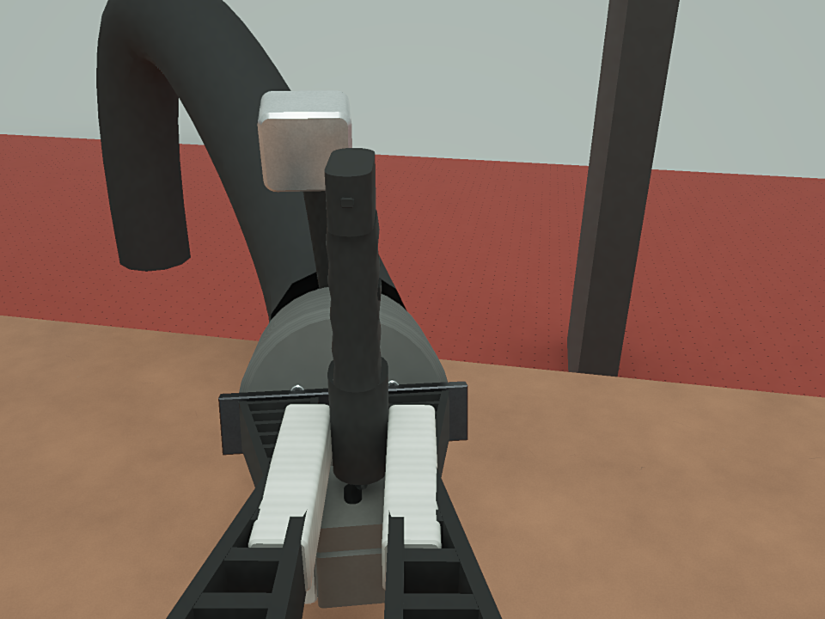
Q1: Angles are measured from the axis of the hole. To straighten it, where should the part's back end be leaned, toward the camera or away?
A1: It should be leaned away from the camera.
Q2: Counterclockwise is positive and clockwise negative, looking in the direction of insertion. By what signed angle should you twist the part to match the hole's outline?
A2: +7°
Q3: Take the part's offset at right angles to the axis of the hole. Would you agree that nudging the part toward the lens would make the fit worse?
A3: No
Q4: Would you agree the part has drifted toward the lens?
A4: No
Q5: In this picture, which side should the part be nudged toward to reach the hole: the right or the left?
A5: It should be nudged toward the left.
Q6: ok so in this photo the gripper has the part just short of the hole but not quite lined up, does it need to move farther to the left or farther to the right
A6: farther to the left
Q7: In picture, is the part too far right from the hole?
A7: Yes
